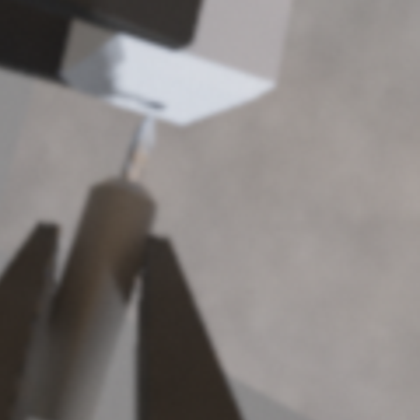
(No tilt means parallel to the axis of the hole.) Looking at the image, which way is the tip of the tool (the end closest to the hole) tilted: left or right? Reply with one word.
right
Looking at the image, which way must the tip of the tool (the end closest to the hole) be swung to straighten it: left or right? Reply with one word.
left
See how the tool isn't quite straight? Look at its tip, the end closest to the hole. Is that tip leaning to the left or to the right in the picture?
Right
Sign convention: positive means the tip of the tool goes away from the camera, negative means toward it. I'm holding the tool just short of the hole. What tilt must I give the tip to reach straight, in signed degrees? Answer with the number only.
-6.4
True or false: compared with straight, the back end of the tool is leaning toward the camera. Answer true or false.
true
